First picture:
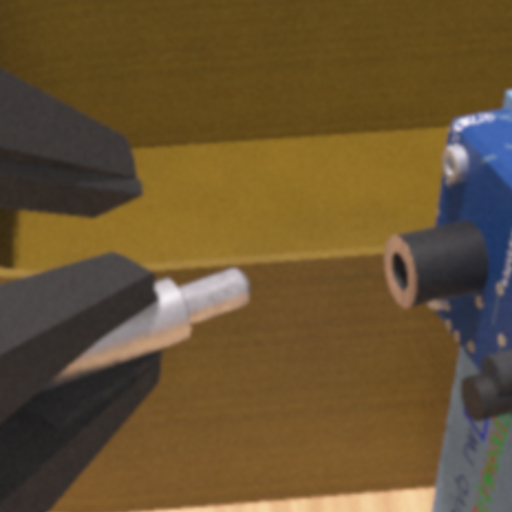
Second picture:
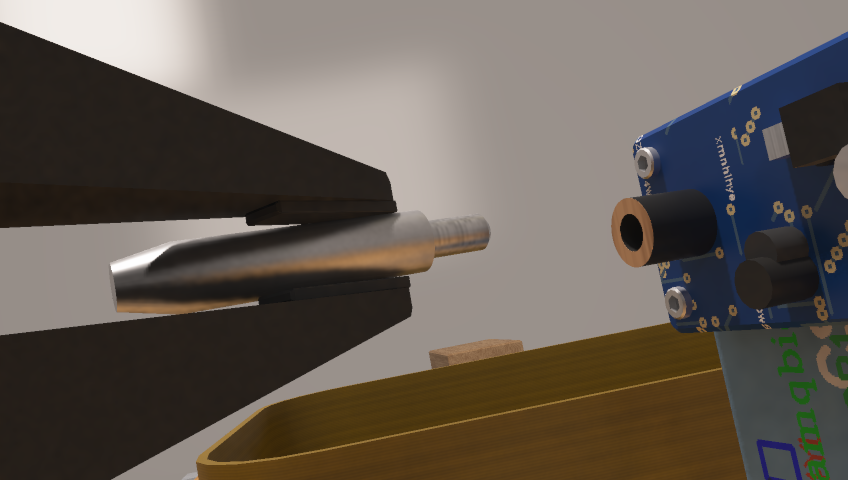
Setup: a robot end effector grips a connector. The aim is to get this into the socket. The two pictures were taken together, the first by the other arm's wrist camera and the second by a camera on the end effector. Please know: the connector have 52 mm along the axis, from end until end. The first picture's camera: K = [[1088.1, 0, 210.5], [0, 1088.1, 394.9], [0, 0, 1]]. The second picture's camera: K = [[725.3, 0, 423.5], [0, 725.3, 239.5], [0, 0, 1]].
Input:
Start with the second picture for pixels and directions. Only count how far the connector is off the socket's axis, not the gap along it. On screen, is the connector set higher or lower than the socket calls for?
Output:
higher

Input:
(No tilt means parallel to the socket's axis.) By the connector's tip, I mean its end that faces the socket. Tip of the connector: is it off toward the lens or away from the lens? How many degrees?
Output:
Away from the lens, 9.7°

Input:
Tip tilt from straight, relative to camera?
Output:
9.7° away from the camera.
